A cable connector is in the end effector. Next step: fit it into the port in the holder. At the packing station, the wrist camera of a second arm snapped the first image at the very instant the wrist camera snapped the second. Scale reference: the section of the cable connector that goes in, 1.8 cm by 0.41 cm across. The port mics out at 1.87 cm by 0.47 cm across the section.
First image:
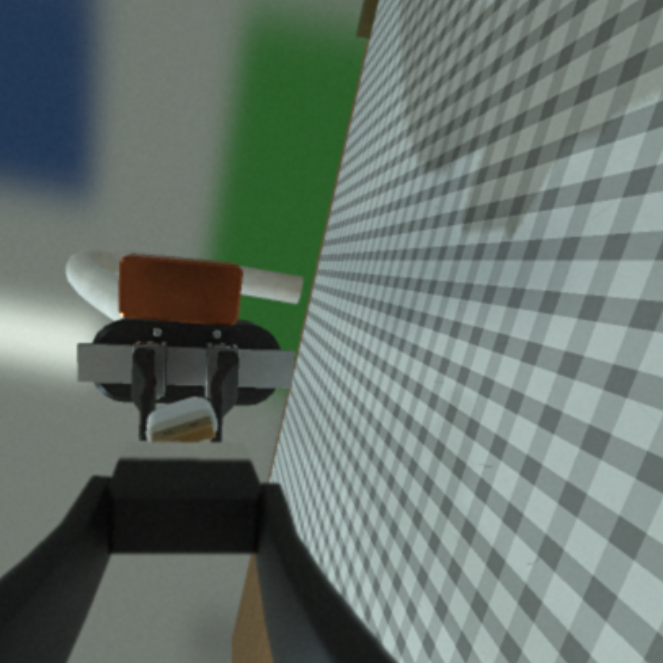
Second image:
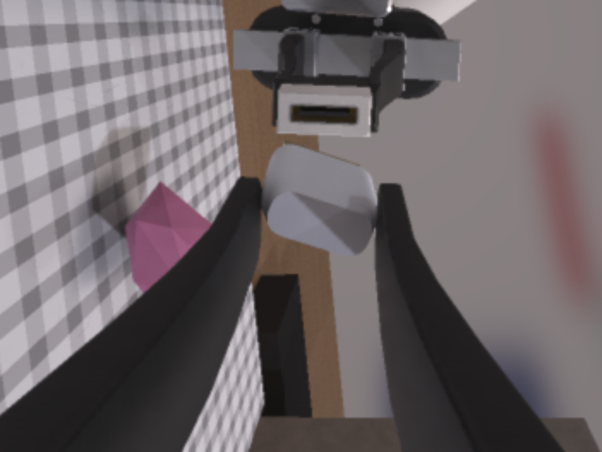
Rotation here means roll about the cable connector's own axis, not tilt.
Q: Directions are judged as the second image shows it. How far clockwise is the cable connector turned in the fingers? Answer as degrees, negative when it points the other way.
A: 18.1
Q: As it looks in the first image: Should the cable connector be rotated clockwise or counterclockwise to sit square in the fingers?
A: Clockwise
